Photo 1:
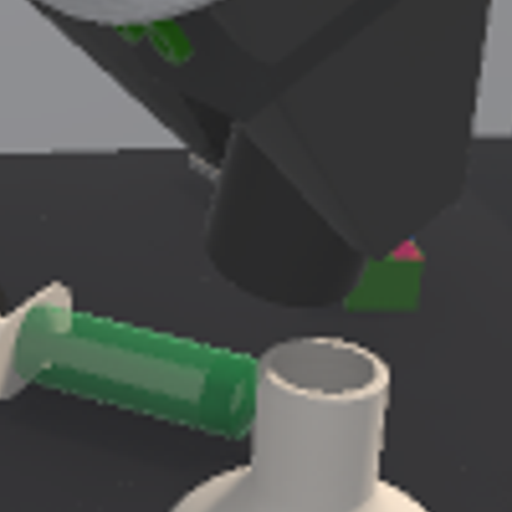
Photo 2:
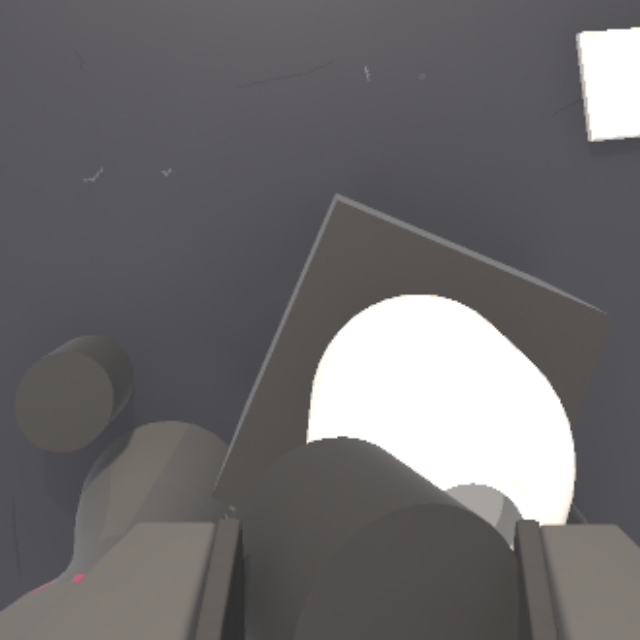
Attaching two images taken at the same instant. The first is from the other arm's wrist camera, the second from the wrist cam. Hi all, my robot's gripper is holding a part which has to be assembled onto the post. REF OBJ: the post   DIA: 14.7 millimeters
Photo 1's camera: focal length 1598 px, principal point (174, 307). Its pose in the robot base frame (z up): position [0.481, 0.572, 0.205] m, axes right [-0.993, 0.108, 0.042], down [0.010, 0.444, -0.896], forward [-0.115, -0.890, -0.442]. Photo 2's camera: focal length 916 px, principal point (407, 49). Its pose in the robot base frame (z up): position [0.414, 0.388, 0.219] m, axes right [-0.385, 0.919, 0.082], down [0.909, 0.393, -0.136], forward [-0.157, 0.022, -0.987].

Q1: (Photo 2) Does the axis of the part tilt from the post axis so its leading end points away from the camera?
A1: No
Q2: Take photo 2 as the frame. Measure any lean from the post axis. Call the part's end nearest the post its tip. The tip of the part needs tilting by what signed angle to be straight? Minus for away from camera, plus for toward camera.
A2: -4.1°
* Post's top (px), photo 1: (323, 367)
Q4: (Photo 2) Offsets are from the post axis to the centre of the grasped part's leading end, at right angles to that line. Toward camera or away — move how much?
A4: 6 mm away from the camera.
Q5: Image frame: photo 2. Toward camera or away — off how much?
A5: 6 mm toward the camera.
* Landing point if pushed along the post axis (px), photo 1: (278, 309)
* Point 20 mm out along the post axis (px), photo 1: (339, 204)
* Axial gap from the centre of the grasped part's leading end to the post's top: 8 mm
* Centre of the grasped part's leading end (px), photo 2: (327, 546)
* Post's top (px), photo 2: (471, 544)
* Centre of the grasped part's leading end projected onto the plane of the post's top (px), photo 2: (328, 515)
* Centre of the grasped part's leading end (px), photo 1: (283, 251)
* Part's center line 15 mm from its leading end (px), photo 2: (390, 616)
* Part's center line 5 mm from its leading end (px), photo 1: (294, 219)
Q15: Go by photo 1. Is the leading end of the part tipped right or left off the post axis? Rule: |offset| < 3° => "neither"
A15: Left
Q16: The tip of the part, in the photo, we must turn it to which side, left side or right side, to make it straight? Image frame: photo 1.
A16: right
